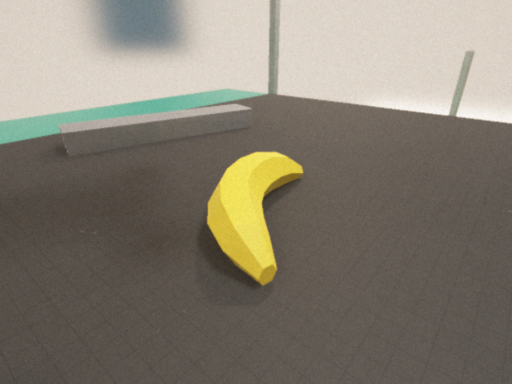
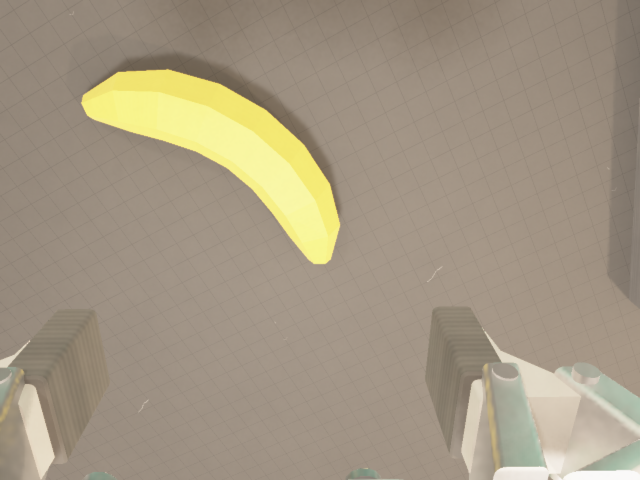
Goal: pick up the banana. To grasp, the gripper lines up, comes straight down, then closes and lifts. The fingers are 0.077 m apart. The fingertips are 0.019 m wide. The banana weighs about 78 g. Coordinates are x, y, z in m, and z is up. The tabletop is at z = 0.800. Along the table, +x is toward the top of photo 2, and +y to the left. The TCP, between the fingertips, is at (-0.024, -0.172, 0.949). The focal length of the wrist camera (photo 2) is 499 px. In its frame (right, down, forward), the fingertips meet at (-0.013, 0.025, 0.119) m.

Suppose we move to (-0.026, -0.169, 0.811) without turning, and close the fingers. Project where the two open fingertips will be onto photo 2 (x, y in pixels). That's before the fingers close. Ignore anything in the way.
(204, 184) and (360, 183)

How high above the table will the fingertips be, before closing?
0.011 m

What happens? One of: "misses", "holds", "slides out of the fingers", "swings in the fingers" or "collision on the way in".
holds

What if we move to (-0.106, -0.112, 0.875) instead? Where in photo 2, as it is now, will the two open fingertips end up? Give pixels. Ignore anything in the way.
(62, 404) and (239, 402)

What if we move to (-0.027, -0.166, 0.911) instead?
(132, 282) and (380, 281)

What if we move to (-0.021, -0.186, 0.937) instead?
(174, 308) and (472, 306)

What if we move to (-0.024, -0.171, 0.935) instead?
(123, 315) and (414, 313)

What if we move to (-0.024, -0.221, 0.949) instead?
(310, 345) and (629, 342)

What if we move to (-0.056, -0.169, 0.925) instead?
(141, 387) and (392, 385)
